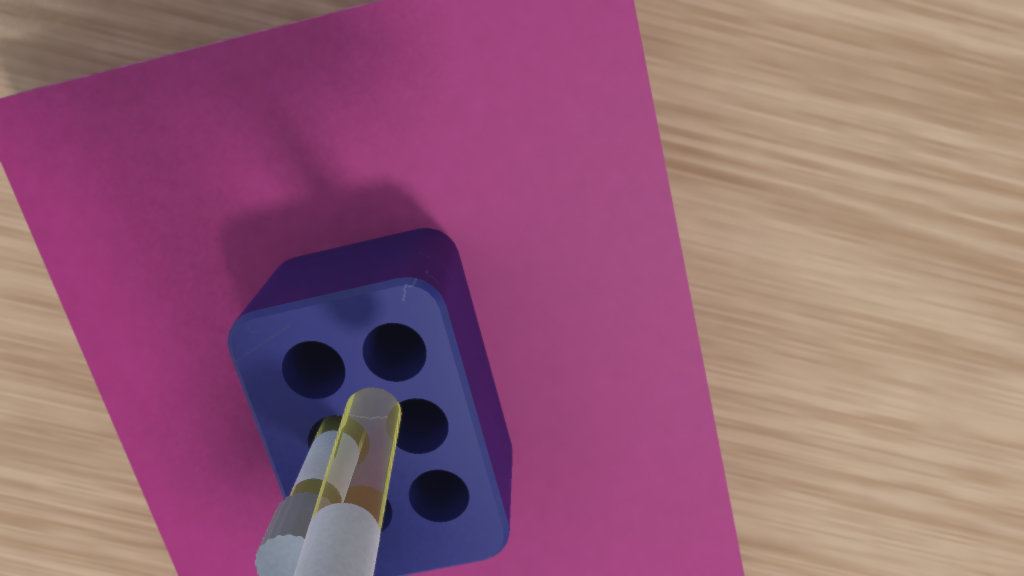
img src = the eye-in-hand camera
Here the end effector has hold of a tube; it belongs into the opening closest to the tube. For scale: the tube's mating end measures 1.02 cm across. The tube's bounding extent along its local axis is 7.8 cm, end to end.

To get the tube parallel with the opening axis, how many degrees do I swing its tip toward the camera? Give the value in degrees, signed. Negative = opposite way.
1
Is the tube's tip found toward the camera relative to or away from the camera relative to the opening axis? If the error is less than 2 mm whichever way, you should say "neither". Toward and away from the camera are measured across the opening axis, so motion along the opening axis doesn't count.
neither
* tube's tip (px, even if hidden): [373, 410]
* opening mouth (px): [394, 352]
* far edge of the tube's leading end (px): [366, 431]
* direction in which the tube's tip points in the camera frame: [-0.03, -0.34, 0.94]
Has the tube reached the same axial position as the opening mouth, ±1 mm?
no
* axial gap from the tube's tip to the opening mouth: 28.3 mm
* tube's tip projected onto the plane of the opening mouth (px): [394, 348]
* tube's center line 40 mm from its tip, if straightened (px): [329, 539]
